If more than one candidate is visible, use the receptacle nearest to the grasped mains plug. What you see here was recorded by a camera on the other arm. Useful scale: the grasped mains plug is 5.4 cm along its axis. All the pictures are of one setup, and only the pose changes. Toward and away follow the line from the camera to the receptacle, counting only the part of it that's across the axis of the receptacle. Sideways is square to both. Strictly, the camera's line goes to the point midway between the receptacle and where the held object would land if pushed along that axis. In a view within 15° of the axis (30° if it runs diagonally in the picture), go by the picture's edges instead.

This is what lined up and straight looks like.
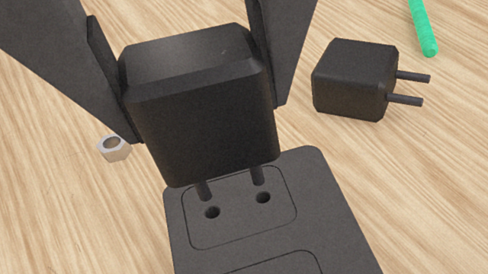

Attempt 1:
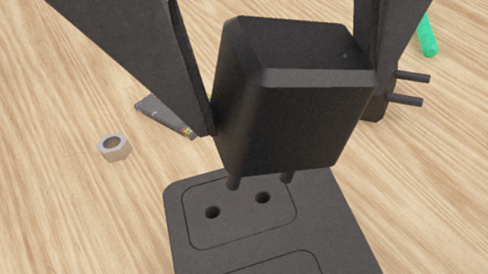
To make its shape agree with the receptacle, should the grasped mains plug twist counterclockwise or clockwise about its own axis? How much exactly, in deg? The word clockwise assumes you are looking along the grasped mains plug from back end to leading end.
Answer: 5° clockwise
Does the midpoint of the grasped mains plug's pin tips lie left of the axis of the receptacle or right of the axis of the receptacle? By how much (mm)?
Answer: 9.2 mm right
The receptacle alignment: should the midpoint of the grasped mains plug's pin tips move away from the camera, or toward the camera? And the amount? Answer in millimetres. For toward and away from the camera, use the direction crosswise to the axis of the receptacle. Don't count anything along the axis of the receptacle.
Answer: 6.6 mm away
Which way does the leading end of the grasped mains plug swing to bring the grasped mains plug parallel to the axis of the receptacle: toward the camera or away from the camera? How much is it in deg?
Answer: 8° toward
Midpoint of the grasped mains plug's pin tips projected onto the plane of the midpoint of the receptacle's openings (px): [266, 210]
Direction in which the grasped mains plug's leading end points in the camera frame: [-0.34, 0.57, 0.75]

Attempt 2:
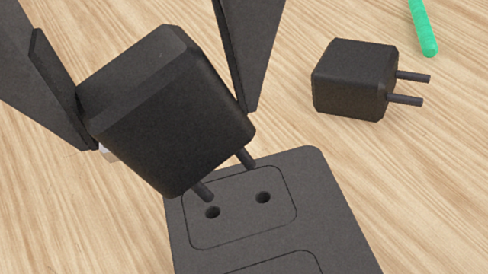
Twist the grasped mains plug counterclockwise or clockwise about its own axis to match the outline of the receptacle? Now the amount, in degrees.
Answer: 14° clockwise
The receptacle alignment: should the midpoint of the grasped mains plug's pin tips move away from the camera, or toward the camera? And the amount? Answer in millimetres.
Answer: 5.6 mm toward
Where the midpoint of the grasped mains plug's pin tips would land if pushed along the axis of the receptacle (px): [234, 193]
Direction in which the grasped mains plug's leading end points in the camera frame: [0.31, 0.50, 0.81]

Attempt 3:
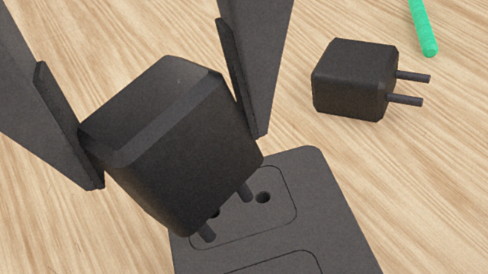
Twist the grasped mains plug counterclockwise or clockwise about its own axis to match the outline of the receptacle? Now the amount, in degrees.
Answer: 31° clockwise
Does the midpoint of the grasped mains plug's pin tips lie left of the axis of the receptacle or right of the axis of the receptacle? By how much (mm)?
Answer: 4.2 mm left
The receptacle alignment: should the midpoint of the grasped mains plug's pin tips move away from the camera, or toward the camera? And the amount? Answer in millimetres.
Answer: 8.1 mm away
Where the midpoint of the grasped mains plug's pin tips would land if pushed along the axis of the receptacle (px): [232, 224]
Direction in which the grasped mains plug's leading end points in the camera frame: [0.21, 0.56, 0.80]

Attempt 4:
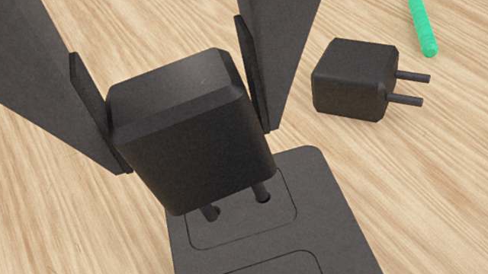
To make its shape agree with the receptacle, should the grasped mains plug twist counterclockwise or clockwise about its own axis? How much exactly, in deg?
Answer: 2° clockwise
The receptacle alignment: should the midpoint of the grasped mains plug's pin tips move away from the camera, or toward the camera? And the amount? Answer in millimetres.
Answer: 4.0 mm away
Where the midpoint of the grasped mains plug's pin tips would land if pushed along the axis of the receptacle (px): [239, 212]
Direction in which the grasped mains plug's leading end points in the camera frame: [0.16, 0.57, 0.80]

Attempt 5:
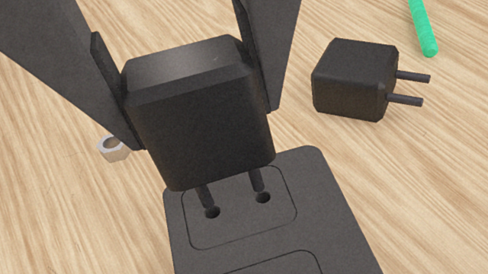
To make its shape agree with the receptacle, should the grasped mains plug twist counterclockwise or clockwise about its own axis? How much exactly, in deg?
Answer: 0°
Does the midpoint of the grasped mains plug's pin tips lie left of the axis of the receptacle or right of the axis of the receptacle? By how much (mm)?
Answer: 0.3 mm left
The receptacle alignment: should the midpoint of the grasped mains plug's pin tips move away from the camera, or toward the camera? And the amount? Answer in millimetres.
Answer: 2.1 mm toward
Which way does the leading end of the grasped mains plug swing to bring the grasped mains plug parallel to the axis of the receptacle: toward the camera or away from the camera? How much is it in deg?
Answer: 6° away
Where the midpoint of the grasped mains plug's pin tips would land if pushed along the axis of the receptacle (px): [235, 200]
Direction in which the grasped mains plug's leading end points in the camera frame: [0.11, 0.67, 0.74]

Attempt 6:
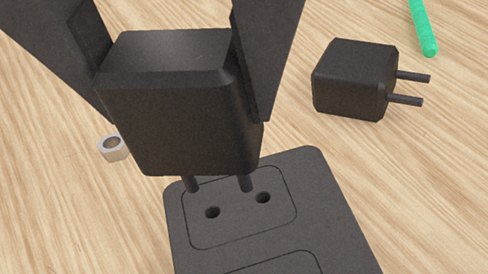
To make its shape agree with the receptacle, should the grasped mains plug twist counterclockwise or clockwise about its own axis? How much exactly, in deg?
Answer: 21° counterclockwise
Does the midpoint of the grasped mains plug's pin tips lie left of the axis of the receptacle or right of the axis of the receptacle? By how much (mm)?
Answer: 4.1 mm left
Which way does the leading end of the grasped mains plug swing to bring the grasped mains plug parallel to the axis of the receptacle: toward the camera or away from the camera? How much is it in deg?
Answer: 0°
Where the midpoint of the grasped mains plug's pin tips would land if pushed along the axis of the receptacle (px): [226, 206]
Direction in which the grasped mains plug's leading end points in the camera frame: [0.04, 0.61, 0.79]
